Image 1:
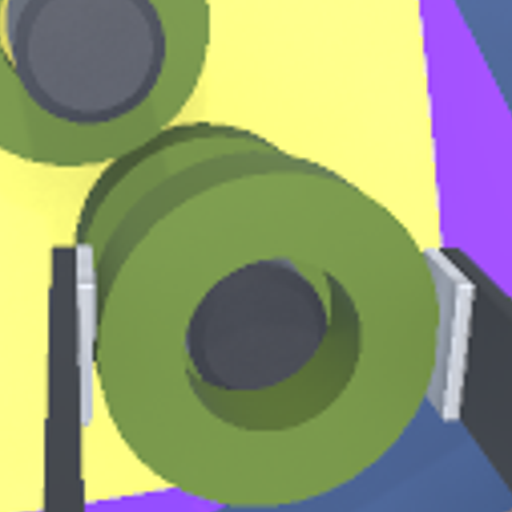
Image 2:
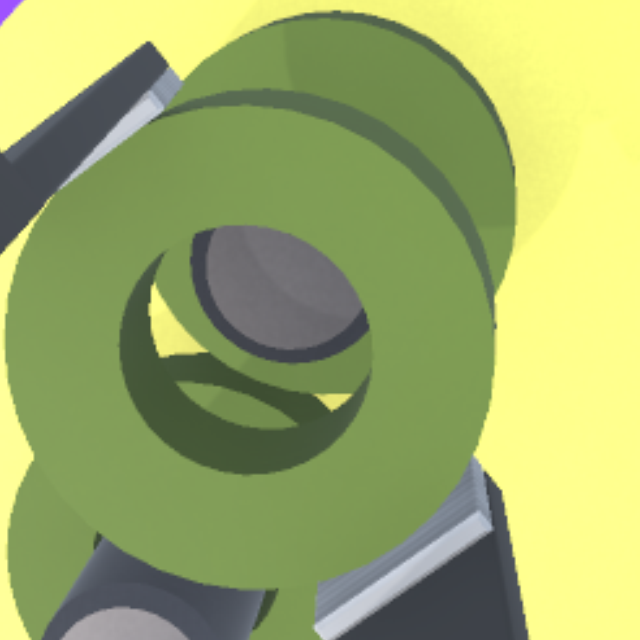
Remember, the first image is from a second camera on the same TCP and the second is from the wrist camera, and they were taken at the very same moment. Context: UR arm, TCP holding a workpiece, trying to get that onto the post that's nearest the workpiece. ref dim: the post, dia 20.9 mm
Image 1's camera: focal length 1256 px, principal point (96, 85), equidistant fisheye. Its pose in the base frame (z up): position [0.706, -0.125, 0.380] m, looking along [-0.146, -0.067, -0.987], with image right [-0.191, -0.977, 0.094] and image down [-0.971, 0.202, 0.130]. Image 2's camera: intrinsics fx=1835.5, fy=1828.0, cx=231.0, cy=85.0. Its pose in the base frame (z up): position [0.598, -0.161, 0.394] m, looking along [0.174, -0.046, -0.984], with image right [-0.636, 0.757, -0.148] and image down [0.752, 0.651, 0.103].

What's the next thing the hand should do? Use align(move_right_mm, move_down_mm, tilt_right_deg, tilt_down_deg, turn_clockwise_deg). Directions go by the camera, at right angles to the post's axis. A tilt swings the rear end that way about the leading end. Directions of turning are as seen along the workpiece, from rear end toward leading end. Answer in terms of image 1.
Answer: align(2.2, 4.5, 0, 0, 0)
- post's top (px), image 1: (261, 338)
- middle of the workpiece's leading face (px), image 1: (249, 312)
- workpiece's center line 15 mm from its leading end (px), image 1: (273, 346)
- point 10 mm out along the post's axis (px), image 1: (277, 362)
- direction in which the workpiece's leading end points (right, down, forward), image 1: [-0.09, -0.13, 0.99]
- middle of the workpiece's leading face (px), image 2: (265, 314)
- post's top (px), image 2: (288, 268)
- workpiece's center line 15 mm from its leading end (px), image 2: (244, 350)
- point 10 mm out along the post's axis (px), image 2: (276, 289)
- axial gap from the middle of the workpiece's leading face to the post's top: 1.3 mm
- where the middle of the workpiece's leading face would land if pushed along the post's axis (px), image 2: (267, 311)
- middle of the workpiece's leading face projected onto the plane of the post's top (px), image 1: (247, 309)
